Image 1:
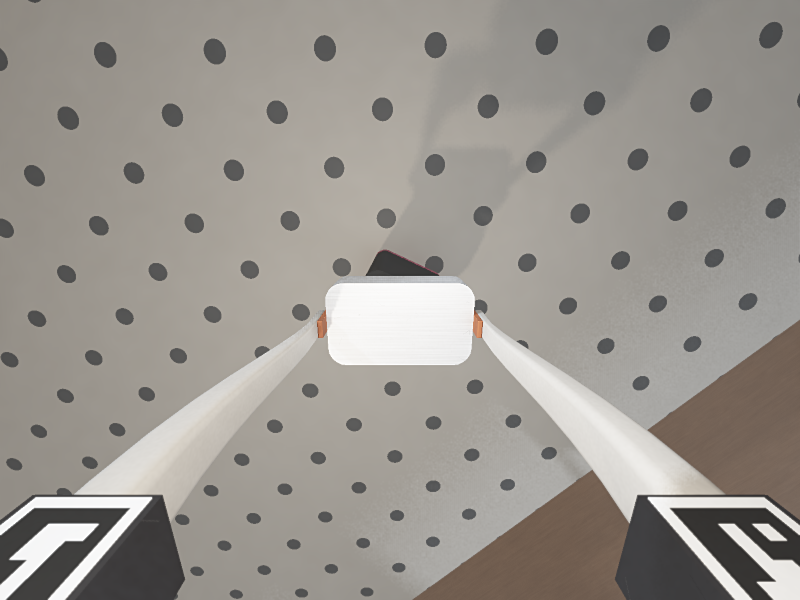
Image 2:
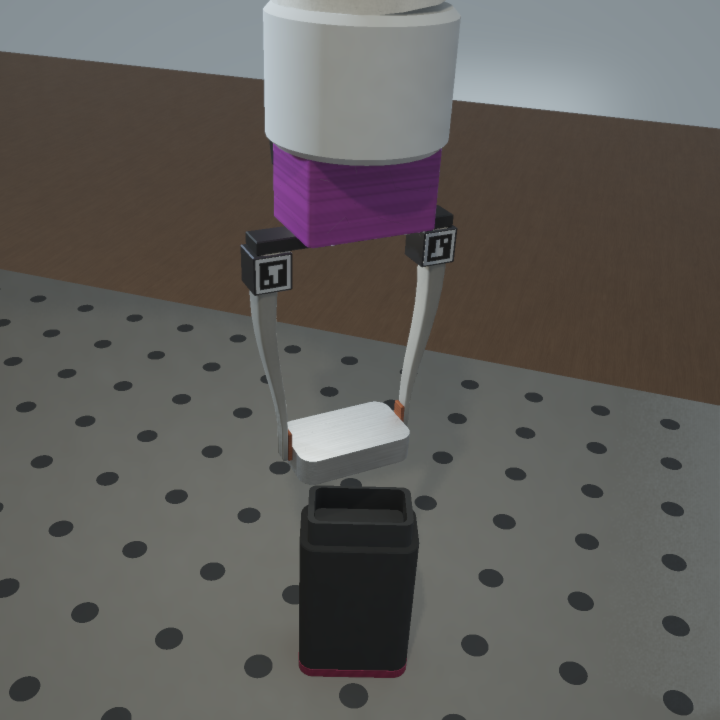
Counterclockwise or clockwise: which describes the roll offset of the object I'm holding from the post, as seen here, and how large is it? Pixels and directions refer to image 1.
Counterclockwise, 25°.
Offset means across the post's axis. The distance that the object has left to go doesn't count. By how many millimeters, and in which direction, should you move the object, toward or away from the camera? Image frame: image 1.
14.1 mm away from the camera
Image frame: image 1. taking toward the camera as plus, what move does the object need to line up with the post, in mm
-14.1 mm
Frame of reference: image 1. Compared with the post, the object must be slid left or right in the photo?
Right
